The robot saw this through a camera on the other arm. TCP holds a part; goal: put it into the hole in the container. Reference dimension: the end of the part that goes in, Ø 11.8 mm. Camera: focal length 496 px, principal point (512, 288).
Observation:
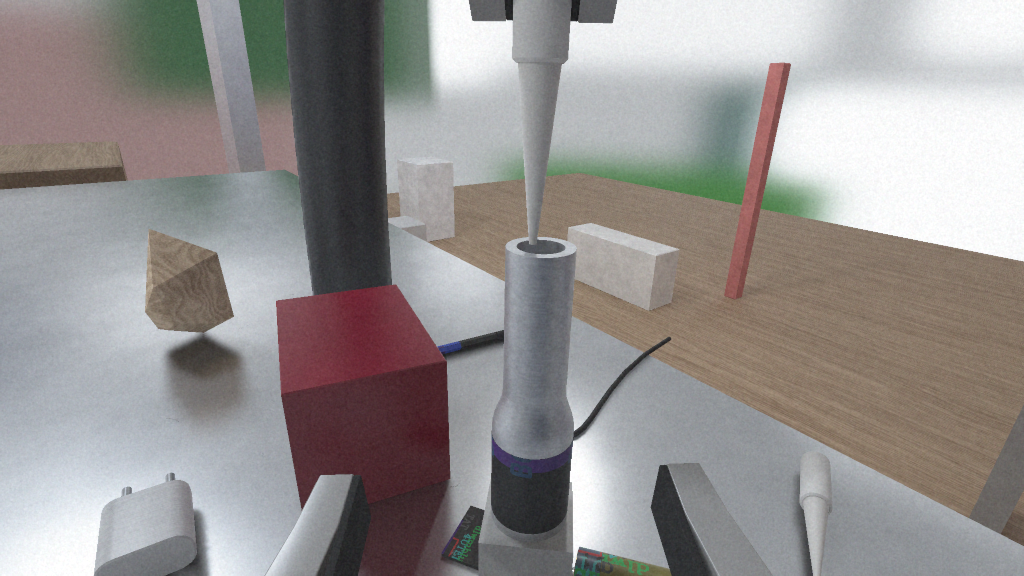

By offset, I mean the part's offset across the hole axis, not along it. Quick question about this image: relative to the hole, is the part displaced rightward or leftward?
It's displaced leftward.
